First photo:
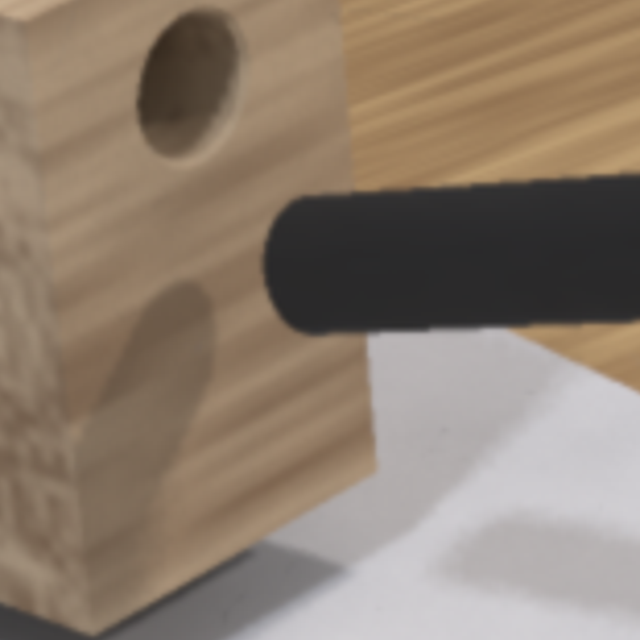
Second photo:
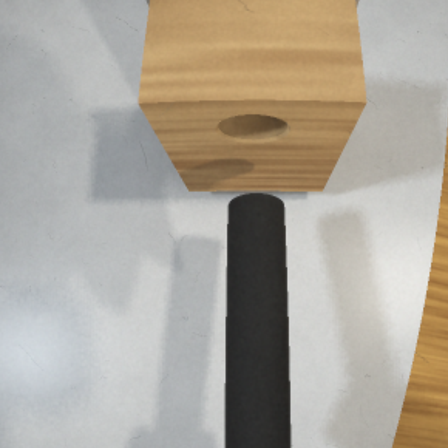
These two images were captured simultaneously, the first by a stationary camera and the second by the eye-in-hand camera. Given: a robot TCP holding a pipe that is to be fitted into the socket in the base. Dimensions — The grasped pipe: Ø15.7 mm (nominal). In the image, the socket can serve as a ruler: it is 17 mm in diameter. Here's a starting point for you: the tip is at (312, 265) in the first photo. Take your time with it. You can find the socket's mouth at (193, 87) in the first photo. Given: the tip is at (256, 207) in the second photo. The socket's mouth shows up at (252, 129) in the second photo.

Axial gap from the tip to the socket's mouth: 15.4 mm
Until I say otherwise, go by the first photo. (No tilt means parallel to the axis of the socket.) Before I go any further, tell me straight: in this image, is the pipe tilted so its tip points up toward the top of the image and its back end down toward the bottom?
No
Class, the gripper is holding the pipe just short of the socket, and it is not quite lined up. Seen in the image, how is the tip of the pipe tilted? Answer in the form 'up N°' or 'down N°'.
down 13°
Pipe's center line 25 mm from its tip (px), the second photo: (257, 293)
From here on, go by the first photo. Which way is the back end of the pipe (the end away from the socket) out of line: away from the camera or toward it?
Toward it
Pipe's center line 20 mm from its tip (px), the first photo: (442, 258)
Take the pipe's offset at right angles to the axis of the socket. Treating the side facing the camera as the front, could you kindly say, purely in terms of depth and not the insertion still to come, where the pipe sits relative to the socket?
Behind it
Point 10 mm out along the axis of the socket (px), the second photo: (252, 168)
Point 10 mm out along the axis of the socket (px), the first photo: (259, 104)
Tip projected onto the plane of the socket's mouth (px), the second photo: (256, 154)
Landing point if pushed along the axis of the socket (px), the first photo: (212, 236)
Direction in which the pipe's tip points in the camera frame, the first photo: [-0.63, -0.03, 0.78]
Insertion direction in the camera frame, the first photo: [-0.68, -0.27, 0.69]
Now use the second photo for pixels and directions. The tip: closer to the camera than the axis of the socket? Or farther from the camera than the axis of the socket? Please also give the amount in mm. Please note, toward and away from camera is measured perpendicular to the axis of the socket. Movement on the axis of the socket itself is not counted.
18.6 mm farther
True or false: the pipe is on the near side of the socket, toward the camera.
False
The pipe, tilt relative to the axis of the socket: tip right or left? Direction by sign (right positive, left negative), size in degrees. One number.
-1
